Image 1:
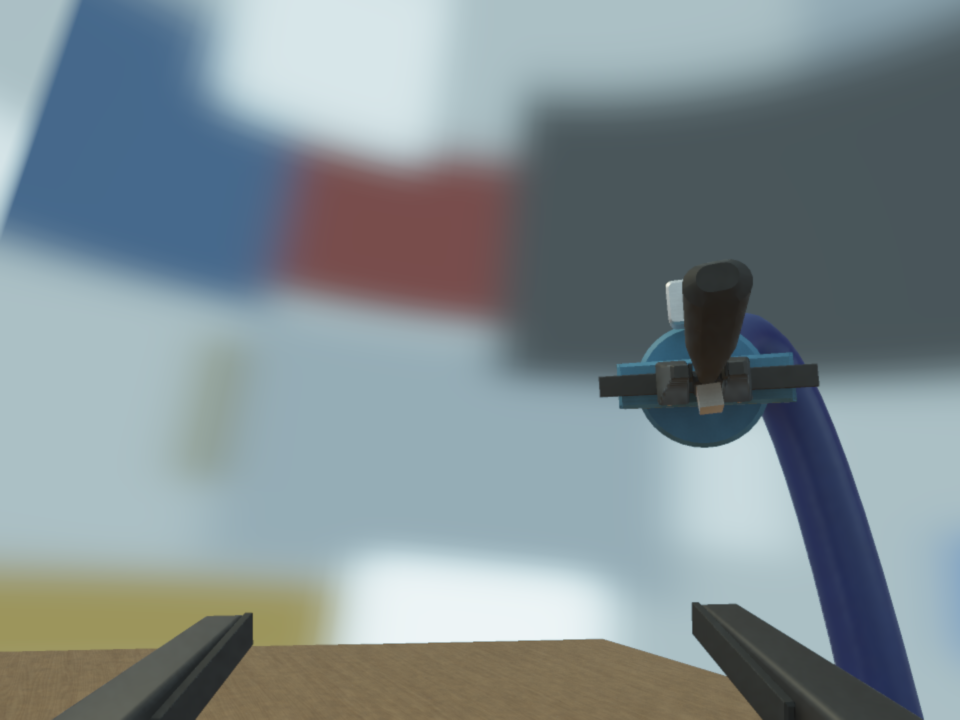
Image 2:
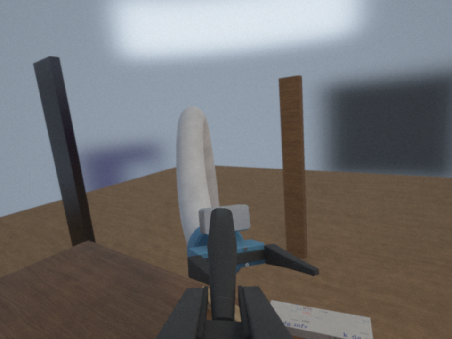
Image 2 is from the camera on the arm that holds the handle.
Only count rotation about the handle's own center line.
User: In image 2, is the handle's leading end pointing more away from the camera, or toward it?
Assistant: Away

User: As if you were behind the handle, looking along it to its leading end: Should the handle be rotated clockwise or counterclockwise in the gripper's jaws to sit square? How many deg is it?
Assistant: Counterclockwise, 5 deg

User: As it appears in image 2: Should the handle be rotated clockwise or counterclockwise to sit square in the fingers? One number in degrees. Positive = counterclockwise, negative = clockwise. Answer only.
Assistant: 5

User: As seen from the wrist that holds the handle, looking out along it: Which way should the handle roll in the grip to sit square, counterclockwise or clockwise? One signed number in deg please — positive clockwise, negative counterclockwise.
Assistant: -5

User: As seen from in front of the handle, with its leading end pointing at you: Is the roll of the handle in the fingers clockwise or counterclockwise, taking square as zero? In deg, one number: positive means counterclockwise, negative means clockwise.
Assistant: 5
